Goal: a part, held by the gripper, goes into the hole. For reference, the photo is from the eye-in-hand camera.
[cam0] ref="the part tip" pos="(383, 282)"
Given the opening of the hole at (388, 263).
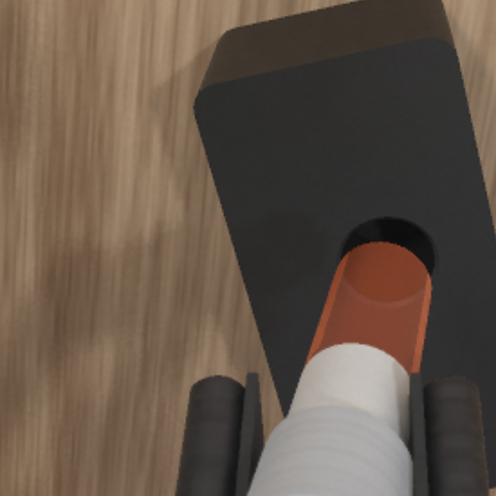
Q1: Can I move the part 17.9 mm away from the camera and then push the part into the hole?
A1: No. Tilt the part's back end 8° right, pivoting on its tip. Then make that move, and guide it straight in.
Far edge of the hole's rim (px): (390, 304)
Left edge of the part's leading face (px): (340, 281)
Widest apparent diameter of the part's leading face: 88 px
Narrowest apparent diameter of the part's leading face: 76 px
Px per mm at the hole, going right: 5.4
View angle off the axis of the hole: 29°
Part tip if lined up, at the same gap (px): (394, 386)
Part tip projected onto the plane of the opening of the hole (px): (378, 174)
